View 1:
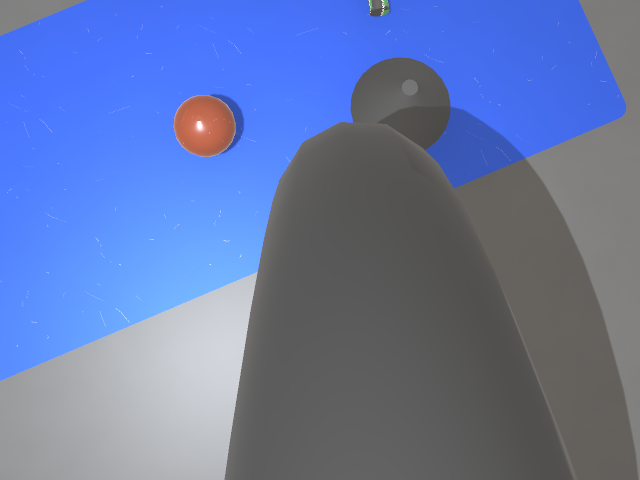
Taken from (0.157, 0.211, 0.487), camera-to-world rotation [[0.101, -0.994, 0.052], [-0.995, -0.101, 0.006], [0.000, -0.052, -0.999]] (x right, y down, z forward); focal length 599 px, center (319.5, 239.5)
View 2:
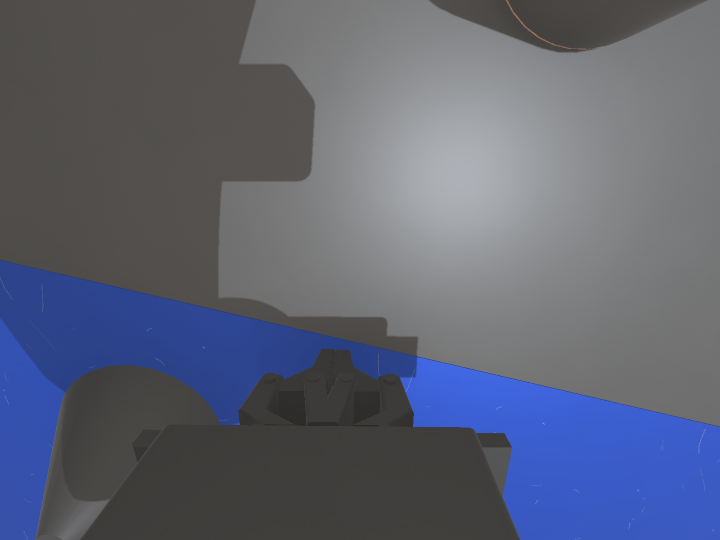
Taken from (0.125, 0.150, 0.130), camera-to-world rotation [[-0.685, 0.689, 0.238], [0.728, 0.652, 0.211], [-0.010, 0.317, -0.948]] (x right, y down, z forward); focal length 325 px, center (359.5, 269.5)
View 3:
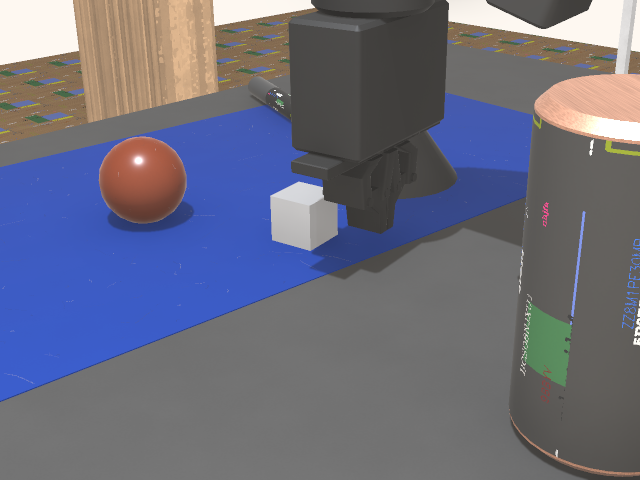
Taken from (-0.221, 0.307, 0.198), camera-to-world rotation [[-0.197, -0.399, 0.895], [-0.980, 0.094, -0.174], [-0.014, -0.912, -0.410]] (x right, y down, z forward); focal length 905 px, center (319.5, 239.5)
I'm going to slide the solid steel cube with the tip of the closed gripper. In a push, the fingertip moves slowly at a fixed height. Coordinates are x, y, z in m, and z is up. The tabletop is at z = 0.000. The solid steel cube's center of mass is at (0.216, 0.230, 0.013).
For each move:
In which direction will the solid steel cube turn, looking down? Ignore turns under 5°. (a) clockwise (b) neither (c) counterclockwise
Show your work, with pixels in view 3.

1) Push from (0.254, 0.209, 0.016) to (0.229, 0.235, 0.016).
Center of mass: (304, 215)
Path: (328, 182) to (291, 201)
Looking along the push, its line passes 0.012 m right of the center of mass.
Pushing on the right turns it counterclockwise.
Answer: c
